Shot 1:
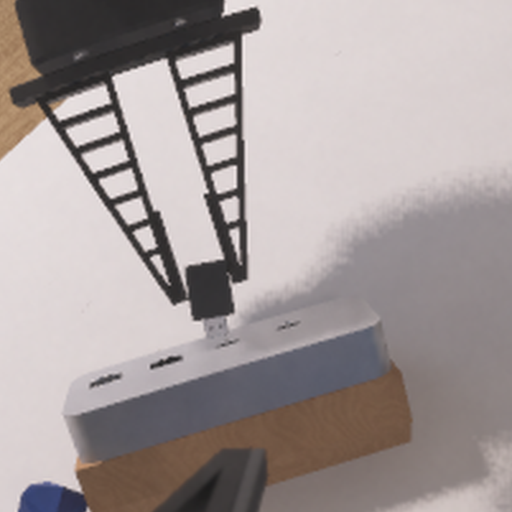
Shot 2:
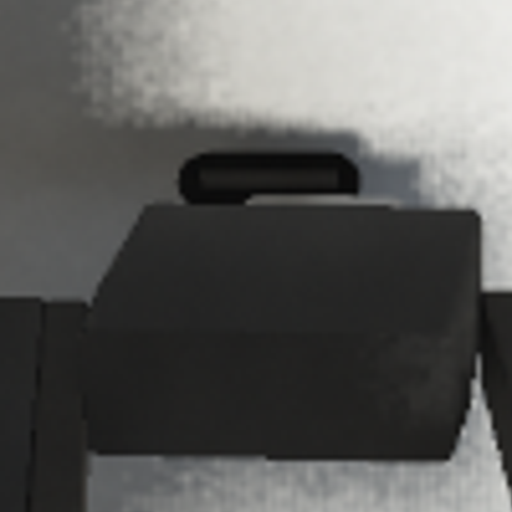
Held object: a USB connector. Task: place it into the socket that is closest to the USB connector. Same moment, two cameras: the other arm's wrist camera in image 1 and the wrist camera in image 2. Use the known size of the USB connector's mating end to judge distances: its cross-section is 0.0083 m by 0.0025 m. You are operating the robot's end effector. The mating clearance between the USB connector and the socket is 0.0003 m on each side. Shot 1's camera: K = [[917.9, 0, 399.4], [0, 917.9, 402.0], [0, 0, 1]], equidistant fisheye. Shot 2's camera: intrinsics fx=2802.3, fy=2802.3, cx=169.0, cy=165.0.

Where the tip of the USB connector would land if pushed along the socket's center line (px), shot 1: x=220, y=345
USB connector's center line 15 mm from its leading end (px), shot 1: x=210, y=294
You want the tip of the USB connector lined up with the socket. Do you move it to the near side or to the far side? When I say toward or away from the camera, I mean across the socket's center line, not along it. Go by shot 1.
Near side
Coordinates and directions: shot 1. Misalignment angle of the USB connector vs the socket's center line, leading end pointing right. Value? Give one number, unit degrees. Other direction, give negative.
-6
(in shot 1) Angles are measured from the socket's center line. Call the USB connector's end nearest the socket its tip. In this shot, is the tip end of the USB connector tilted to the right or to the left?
It's tilted to the left.
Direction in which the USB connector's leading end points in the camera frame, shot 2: [0.14, -0.24, 0.96]
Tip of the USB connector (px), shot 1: x=217, y=335
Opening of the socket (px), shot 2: x=269, y=182
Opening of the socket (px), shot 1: x=227, y=343
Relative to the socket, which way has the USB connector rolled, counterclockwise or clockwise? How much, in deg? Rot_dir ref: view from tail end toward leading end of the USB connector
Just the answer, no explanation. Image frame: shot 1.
1 degree counterclockwise
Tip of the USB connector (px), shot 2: x=325, y=219
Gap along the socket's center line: 3.8 mm
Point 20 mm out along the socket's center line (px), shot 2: x=268, y=293
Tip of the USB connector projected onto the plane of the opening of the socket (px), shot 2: x=324, y=201
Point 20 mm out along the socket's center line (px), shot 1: x=212, y=290
